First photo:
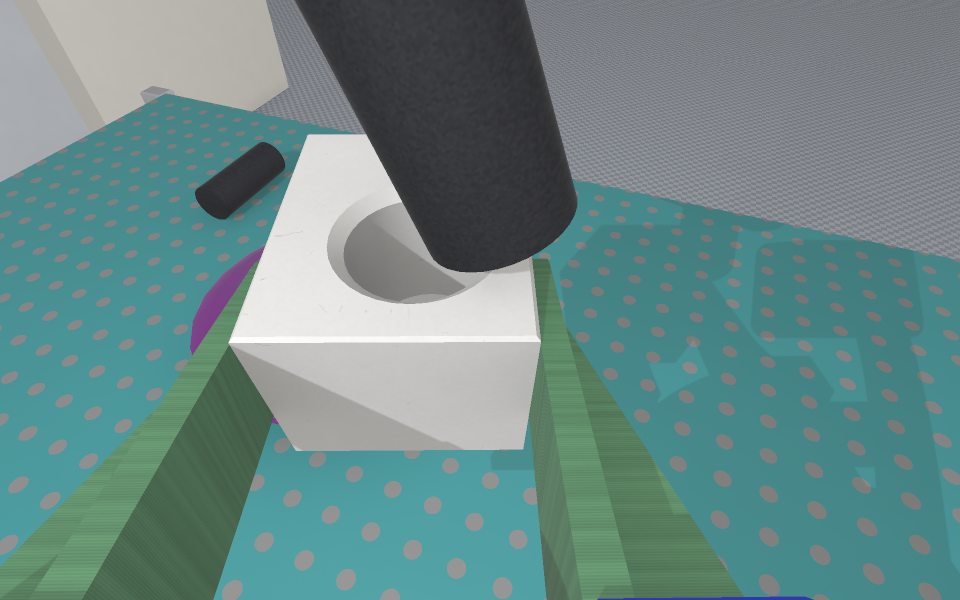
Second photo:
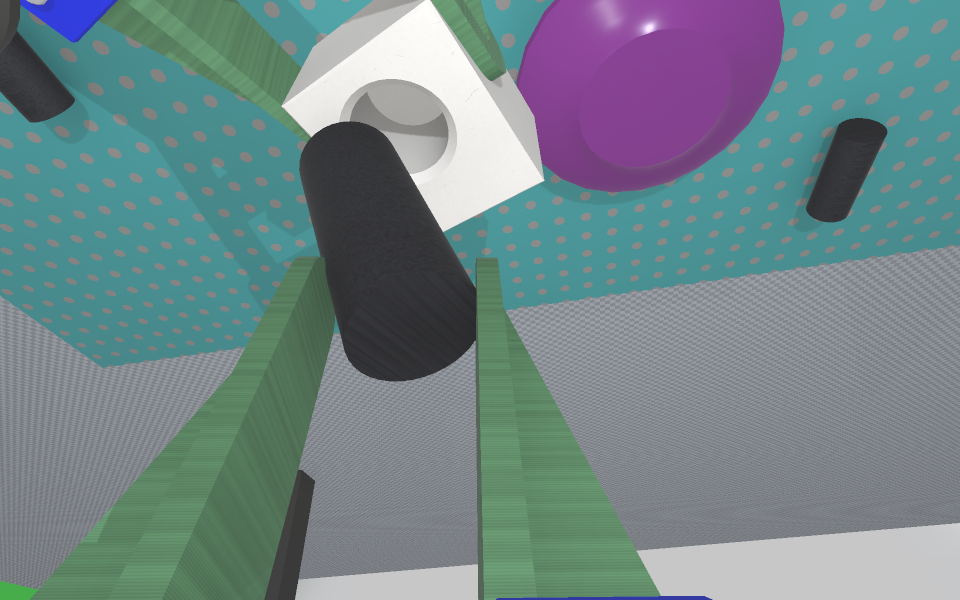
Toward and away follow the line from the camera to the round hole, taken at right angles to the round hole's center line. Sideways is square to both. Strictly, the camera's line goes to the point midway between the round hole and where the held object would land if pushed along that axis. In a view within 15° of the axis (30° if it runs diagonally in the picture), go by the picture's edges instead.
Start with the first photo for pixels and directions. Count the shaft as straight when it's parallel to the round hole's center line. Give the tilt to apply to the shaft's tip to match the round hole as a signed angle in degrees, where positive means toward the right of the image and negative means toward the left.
-20°
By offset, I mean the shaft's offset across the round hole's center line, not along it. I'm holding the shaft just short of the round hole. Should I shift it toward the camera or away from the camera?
I should shift it away from the camera.
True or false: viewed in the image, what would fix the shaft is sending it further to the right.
False
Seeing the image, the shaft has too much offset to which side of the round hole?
The right
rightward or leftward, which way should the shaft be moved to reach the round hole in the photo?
leftward
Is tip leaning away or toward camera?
toward
